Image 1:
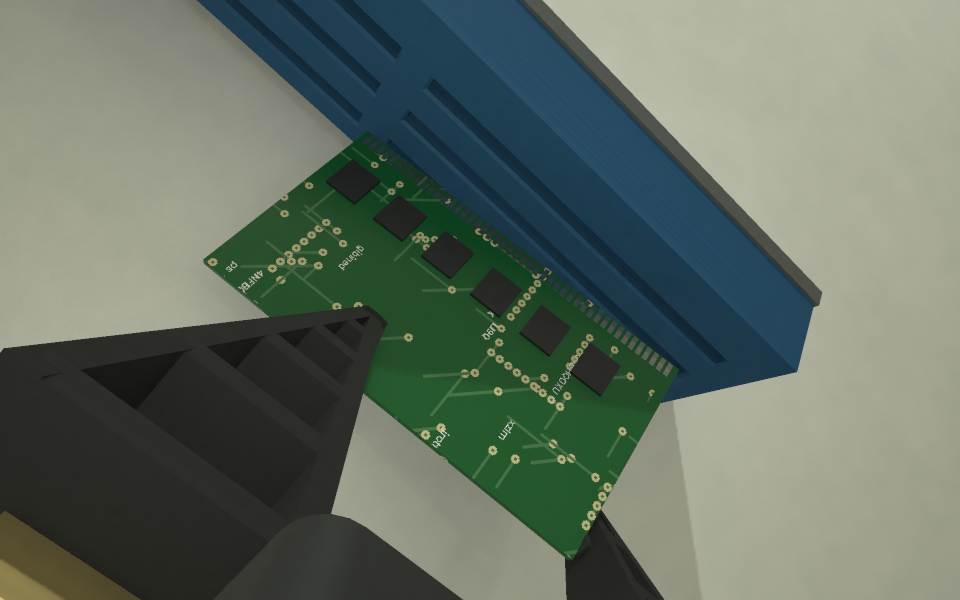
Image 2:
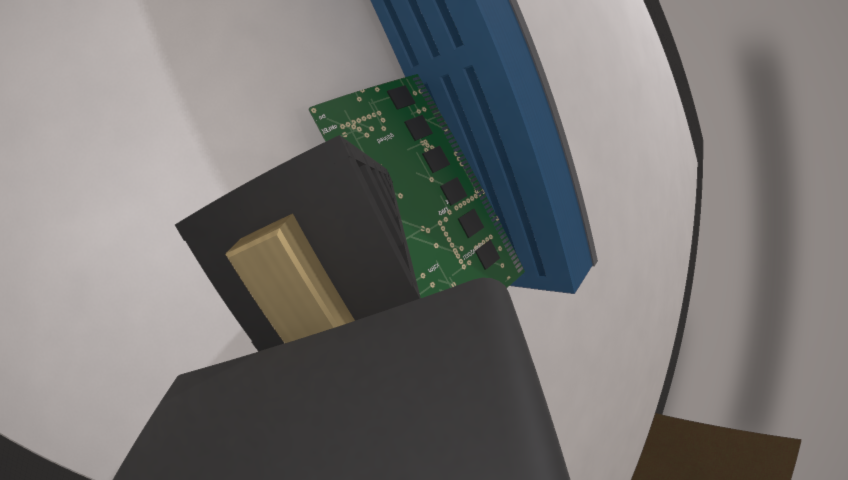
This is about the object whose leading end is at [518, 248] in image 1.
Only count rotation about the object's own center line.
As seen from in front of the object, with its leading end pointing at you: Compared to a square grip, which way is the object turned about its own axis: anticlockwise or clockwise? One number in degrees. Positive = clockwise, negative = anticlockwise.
16
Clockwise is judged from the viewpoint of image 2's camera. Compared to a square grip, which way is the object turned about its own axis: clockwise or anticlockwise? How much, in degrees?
anticlockwise, 16 degrees
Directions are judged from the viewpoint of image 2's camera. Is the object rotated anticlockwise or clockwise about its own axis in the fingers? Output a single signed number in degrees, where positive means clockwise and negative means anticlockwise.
-16
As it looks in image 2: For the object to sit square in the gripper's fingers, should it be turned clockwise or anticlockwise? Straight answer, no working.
clockwise
